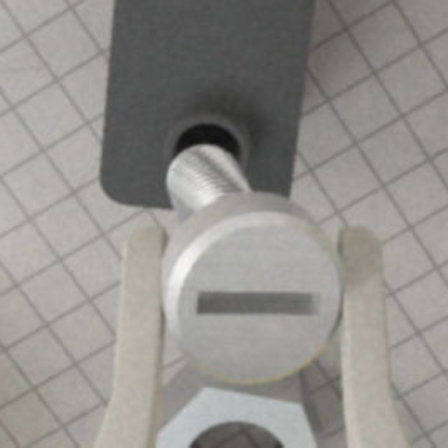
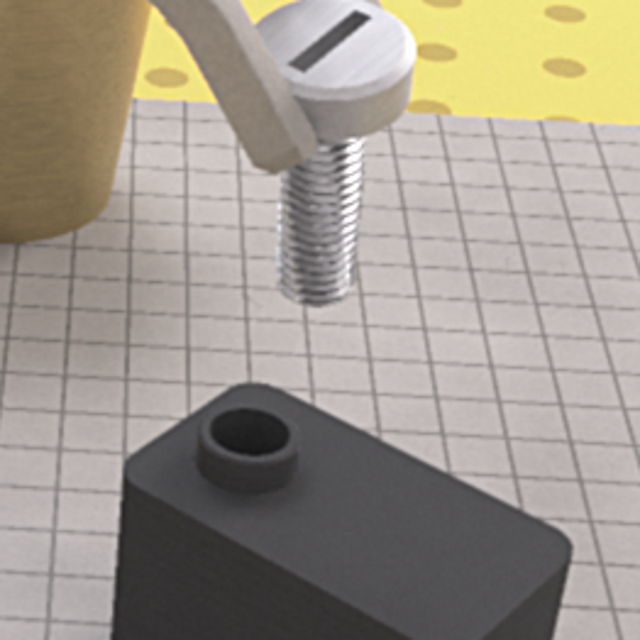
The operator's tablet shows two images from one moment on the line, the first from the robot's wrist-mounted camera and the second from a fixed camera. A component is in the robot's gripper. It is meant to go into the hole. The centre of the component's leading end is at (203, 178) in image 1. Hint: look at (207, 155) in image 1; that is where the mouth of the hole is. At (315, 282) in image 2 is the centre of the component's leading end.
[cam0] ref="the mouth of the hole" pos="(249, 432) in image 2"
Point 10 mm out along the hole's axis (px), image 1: (204, 179)
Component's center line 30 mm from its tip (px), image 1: (246, 274)
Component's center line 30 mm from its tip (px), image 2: (327, 90)
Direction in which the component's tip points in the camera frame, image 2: [0.06, 0.70, 0.71]
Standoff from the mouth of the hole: 26.6 mm
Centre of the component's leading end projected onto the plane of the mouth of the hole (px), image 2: (293, 453)
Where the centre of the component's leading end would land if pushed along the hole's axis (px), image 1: (210, 113)

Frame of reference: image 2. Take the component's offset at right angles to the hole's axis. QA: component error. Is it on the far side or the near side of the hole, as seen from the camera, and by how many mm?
Near side, 3.6 mm

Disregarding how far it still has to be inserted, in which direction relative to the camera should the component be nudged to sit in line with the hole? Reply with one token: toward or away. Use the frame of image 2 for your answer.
away

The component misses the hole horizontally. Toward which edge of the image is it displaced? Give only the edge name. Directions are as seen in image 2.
right

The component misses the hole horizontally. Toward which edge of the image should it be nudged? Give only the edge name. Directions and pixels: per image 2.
left

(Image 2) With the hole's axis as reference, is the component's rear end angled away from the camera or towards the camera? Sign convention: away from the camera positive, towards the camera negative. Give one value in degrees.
-11

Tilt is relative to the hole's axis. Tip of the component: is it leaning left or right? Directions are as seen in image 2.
Right.

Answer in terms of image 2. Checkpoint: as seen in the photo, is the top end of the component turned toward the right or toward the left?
left

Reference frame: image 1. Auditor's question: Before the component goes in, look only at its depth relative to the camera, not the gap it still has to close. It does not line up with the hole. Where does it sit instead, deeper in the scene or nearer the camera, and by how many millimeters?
Nearer the camera, 7.0 mm

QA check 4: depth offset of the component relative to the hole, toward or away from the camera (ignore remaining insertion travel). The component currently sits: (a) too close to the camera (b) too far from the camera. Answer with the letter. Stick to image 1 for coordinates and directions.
a
